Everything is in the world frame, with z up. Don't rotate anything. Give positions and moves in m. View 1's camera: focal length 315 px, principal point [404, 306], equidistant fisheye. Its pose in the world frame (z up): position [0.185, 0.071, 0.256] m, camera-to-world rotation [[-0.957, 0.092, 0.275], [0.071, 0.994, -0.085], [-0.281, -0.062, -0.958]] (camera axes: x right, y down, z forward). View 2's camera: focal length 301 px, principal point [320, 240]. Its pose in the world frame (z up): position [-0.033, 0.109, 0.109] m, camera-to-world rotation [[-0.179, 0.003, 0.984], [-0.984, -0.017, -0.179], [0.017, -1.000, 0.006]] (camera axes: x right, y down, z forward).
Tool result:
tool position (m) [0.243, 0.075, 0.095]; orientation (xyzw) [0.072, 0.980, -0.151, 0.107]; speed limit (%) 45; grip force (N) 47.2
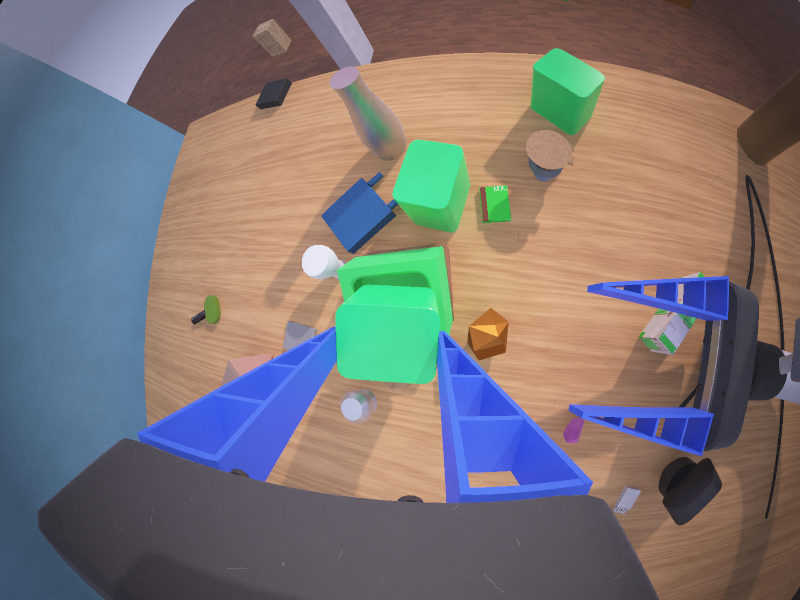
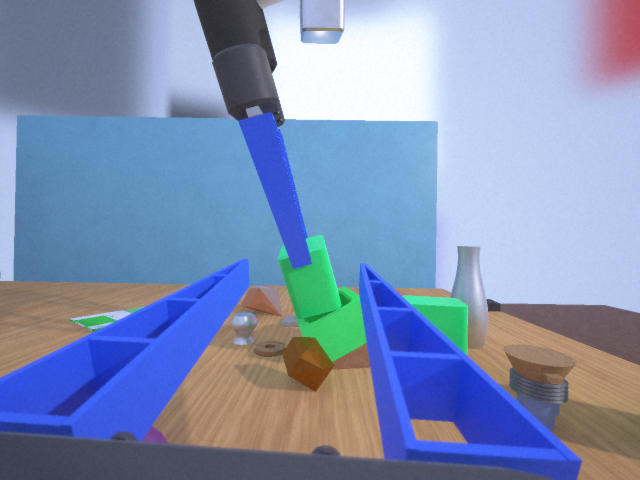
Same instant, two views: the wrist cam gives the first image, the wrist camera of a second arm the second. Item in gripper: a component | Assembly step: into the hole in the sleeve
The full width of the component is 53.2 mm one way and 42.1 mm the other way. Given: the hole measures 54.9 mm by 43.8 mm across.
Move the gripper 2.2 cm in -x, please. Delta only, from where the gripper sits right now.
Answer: [-0.022, 0.000, 0.000]
